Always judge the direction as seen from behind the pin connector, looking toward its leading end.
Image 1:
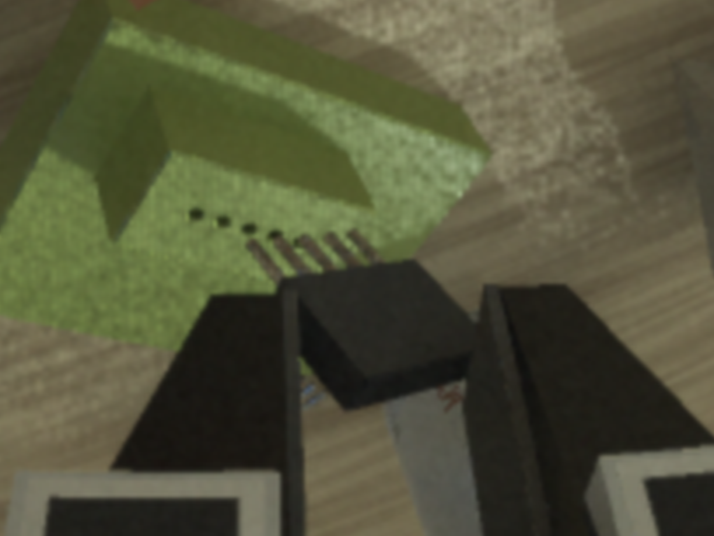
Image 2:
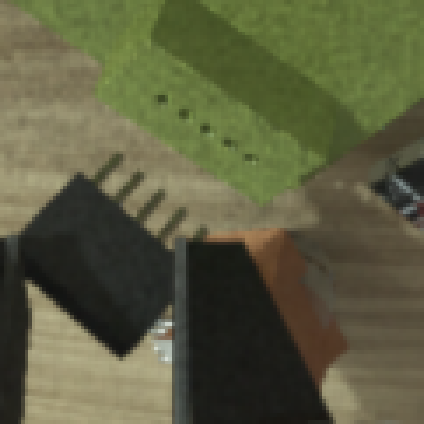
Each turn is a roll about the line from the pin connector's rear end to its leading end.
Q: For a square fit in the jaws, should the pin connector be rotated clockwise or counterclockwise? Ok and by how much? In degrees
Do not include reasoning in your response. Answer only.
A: Counterclockwise, 27°
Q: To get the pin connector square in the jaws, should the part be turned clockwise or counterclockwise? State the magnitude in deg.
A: Counterclockwise, 27°
